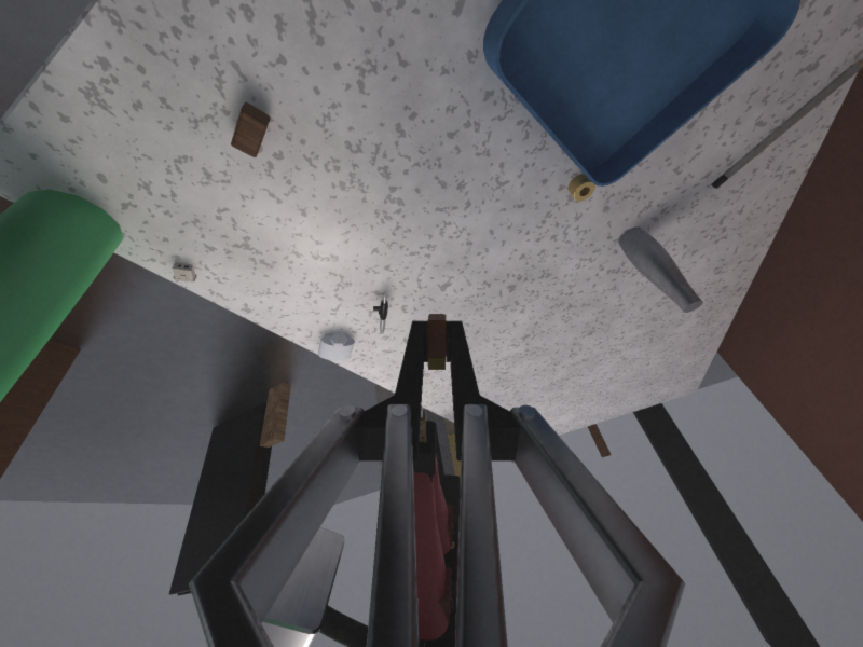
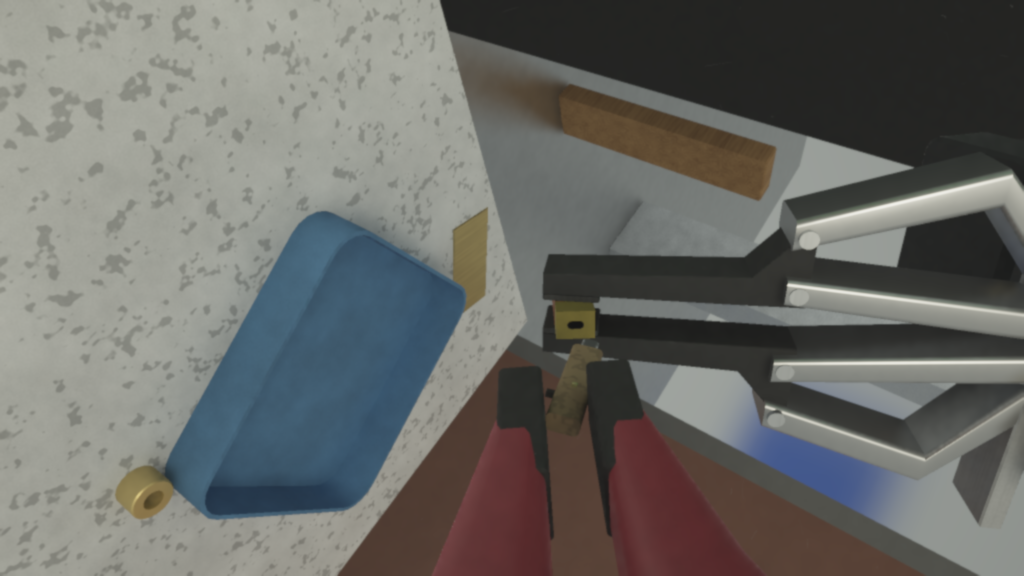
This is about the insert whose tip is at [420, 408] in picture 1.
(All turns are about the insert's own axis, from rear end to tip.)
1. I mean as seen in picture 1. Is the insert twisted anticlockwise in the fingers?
yes

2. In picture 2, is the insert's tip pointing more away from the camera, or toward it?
away
